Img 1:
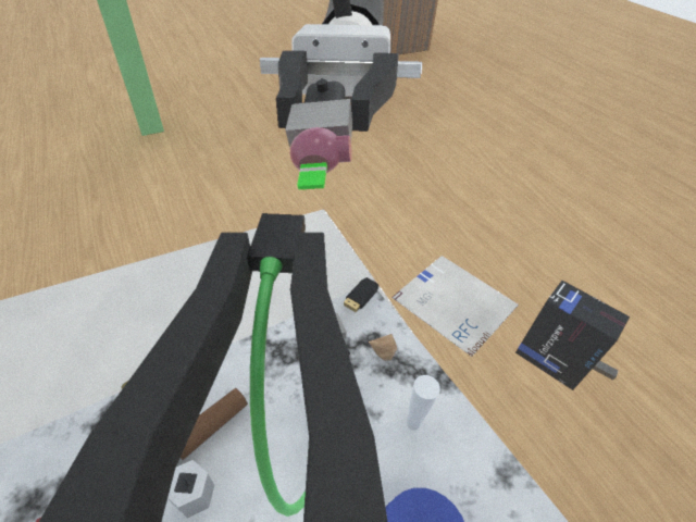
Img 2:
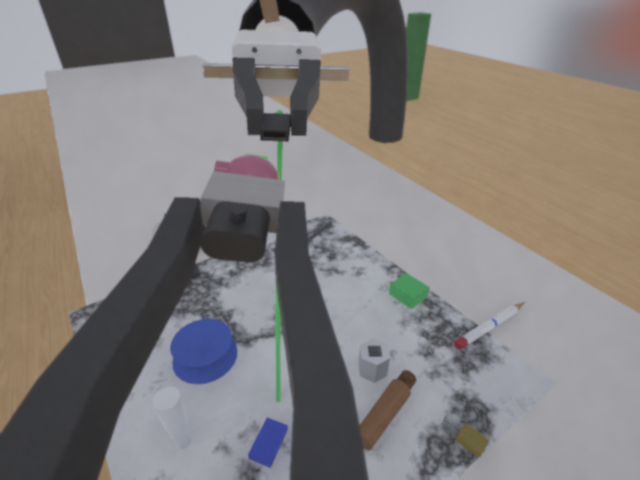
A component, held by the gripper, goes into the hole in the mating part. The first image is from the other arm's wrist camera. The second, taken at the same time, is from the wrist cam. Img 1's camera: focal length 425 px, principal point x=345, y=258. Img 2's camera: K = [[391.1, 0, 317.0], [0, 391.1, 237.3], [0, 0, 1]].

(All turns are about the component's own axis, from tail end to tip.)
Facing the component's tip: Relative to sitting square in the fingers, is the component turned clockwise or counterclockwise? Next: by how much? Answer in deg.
counterclockwise, 7°
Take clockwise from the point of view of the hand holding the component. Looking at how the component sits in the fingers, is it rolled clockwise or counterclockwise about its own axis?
clockwise
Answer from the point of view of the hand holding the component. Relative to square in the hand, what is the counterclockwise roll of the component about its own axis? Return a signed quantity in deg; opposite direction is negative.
-7
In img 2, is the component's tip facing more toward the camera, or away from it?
away
